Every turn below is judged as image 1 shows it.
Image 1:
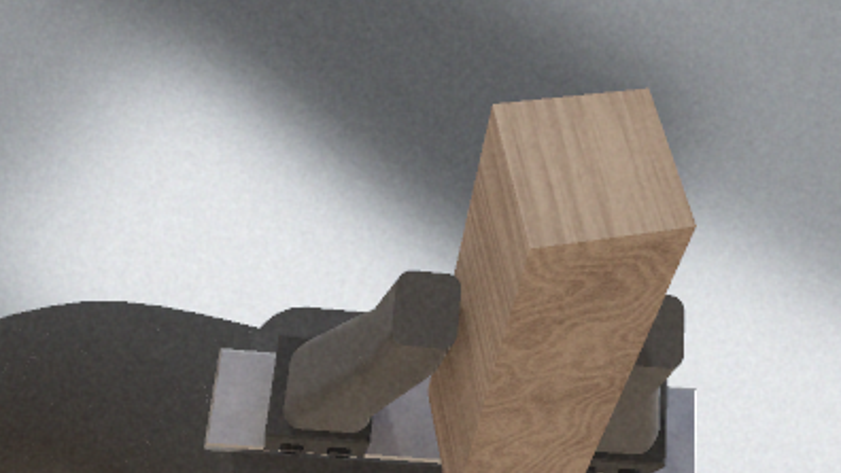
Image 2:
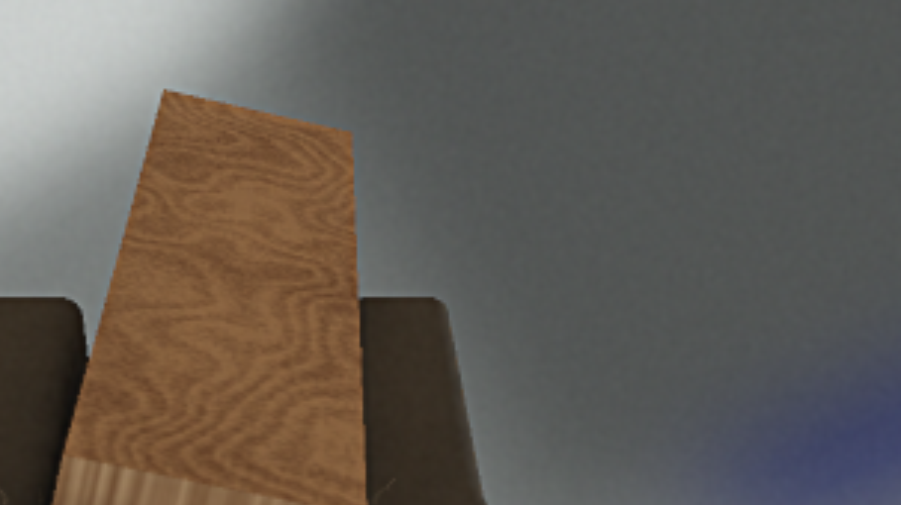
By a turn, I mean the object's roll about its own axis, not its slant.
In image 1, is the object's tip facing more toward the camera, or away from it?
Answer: toward
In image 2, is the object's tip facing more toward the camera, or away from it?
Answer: away
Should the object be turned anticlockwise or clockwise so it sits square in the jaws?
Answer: clockwise
